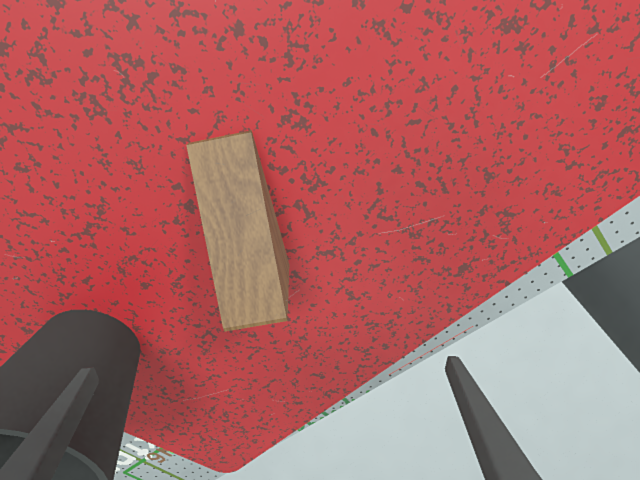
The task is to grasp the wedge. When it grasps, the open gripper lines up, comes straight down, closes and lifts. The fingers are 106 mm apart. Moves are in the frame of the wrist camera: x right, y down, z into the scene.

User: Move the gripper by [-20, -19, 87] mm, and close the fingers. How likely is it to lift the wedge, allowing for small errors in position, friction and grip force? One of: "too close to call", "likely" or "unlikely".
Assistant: too close to call

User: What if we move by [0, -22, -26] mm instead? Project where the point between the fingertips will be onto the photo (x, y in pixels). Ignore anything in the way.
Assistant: [262, 311]

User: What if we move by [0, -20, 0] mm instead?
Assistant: [274, 303]

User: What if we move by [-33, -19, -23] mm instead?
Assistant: [132, 321]

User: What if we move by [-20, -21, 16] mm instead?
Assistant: [222, 292]

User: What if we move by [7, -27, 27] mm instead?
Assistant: [300, 273]

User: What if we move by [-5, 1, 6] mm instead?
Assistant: [260, 364]

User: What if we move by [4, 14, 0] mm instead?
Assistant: [286, 413]
